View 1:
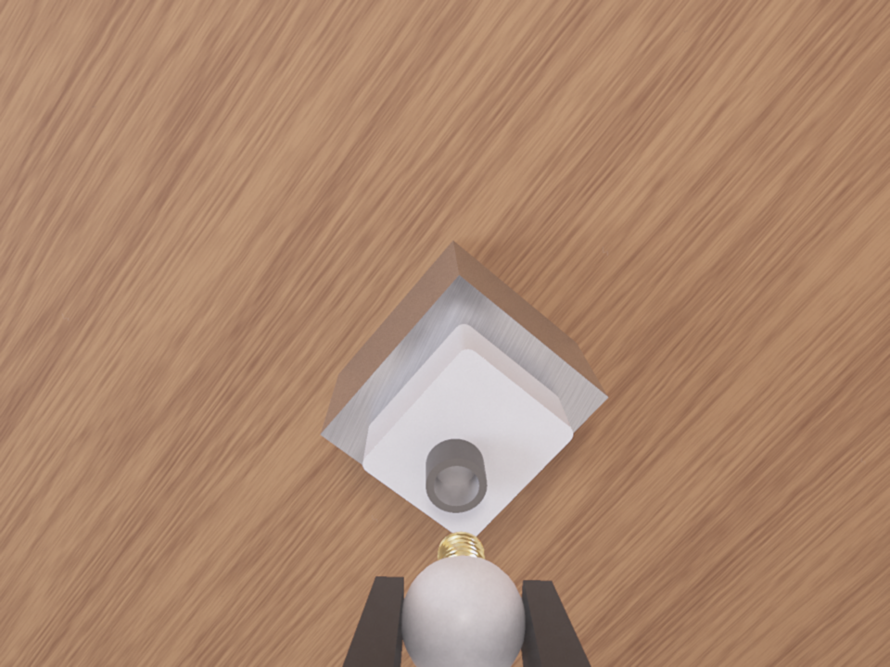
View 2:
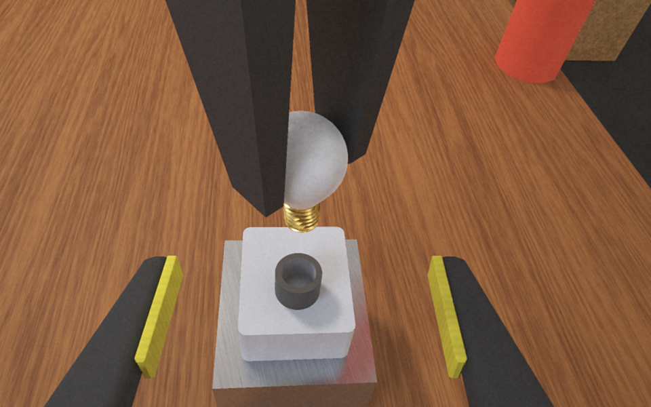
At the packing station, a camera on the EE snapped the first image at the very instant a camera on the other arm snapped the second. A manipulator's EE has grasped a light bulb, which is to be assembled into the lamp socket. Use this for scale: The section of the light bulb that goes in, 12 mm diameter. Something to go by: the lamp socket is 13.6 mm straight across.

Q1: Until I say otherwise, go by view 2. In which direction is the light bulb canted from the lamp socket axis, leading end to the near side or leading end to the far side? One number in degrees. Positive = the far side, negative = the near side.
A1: -1
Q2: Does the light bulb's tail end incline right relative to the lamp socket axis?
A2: no
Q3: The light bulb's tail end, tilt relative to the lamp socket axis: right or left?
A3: left
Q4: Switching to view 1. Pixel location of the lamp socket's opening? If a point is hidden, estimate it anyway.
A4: (456, 486)
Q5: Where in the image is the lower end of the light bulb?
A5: (460, 550)
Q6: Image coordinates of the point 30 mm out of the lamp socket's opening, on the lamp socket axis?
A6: (460, 545)
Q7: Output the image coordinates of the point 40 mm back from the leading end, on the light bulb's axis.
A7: (464, 658)
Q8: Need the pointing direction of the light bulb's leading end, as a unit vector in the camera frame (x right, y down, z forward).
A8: [0.00, -0.27, 0.96]
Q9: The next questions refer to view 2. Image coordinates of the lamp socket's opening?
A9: (298, 272)
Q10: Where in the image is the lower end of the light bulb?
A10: (302, 219)
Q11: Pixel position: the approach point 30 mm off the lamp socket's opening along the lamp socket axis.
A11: (302, 224)
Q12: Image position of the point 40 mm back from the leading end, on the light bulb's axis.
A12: (300, 125)
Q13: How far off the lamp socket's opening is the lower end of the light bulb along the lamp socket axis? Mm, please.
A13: 32 mm
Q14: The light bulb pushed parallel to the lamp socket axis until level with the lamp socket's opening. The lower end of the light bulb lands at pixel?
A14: (298, 272)
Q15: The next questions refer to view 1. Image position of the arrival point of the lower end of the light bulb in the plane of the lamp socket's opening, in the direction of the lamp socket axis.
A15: (456, 485)
